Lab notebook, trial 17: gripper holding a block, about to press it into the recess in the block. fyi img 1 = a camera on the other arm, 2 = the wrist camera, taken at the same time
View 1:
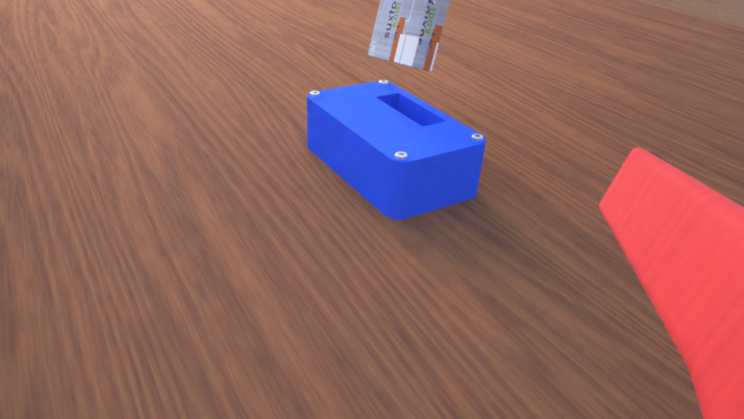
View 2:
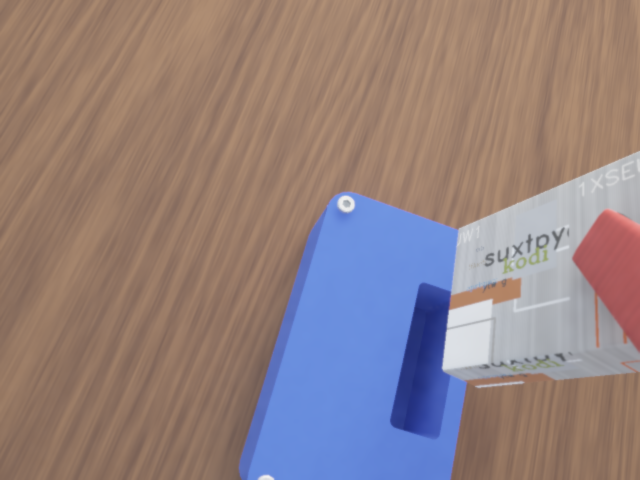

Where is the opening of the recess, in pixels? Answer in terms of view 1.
[409, 108]

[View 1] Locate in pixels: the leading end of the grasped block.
[398, 63]

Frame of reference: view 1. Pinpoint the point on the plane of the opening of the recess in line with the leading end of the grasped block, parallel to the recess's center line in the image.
[395, 100]

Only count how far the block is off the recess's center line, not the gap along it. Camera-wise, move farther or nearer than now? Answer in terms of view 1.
Nearer

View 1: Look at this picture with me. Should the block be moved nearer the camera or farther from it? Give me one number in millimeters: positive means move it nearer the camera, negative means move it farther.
+10.6 mm

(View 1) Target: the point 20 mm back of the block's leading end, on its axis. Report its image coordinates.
[407, 26]

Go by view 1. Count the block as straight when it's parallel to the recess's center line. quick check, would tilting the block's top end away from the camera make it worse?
yes

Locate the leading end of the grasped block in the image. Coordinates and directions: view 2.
[468, 303]

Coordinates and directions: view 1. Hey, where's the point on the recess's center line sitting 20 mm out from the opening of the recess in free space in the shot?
[413, 73]

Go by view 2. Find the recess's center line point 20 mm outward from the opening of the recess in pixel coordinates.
[458, 351]

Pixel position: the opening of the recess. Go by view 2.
[428, 357]

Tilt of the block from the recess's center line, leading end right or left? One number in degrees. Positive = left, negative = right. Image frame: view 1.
+9

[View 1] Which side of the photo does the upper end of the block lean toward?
The right.

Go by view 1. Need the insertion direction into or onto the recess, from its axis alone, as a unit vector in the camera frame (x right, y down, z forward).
[-0.05, 0.85, 0.52]

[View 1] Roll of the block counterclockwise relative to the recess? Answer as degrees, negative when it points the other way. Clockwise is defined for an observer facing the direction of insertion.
-1

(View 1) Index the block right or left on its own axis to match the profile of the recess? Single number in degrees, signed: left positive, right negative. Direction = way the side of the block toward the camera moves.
-1

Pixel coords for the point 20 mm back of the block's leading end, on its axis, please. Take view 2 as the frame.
[528, 287]

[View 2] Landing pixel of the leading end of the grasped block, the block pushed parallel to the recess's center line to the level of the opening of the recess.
[435, 315]

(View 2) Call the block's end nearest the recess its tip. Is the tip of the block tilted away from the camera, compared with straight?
No

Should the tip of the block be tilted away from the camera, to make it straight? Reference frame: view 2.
Yes
